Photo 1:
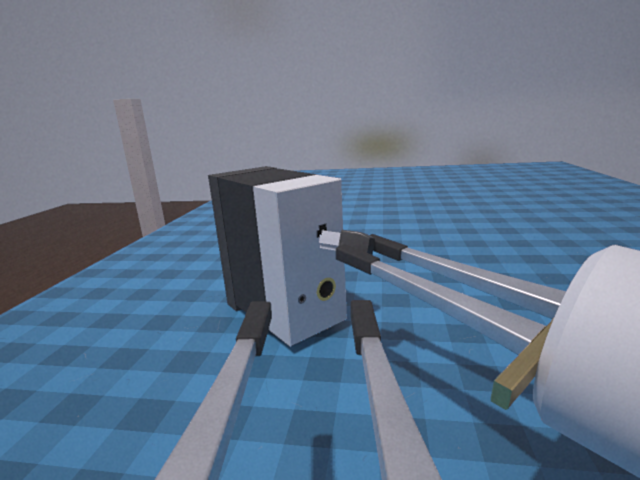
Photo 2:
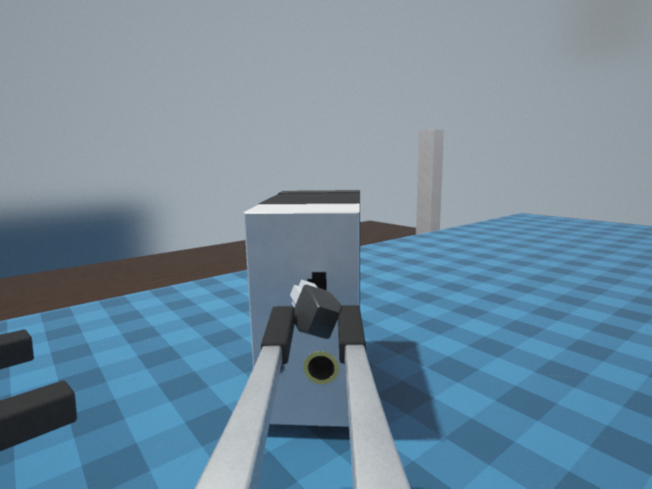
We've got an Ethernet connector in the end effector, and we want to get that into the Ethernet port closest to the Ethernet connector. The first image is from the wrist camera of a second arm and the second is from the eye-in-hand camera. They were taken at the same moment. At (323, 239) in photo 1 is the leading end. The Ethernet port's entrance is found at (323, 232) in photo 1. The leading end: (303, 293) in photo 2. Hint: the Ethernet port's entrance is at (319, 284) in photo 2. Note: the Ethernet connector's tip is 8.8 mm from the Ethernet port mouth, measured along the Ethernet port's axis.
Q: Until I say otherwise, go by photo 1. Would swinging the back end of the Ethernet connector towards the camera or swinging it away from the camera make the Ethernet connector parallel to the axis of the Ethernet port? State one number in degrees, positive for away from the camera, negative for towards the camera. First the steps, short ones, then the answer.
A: If it were straight, the Ethernet connector would be seen about 41° from end-on
It's seen about 60° from end-on
Its back end leans 60 - 41 = 19° away from the camera, so its leading end points towards the camera
So: -19

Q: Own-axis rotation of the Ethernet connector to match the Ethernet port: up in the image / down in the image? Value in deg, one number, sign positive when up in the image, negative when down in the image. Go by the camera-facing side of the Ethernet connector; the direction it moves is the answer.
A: -24

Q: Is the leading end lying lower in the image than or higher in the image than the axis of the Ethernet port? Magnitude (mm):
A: 4.6 mm lower

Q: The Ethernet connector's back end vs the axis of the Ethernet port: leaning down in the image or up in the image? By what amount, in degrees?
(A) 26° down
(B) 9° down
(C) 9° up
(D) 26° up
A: C

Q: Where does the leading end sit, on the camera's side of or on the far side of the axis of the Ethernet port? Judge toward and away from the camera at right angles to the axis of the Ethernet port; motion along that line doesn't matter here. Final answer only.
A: camera's side

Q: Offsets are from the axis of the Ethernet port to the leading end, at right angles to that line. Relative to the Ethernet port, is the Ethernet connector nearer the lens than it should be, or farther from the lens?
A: Nearer

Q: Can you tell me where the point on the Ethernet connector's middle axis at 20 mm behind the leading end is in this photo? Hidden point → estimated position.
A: (350, 243)

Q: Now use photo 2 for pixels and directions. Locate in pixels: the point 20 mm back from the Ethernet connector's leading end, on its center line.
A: (314, 309)

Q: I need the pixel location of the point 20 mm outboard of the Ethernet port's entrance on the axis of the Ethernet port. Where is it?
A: (314, 298)

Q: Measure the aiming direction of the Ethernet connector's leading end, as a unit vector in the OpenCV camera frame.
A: [-0.28, -0.19, 0.94]

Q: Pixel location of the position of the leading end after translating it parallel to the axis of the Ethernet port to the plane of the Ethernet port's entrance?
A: (305, 287)

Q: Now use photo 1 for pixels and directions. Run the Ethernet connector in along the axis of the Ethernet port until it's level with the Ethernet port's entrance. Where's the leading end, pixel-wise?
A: (315, 236)

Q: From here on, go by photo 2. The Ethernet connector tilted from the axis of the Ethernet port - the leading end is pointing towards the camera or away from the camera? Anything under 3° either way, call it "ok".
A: away

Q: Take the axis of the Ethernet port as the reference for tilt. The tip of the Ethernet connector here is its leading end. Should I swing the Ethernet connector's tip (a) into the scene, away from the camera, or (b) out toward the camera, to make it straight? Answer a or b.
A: b

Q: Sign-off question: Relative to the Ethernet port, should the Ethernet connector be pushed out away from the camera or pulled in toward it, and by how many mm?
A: In toward the camera, 3.7 mm
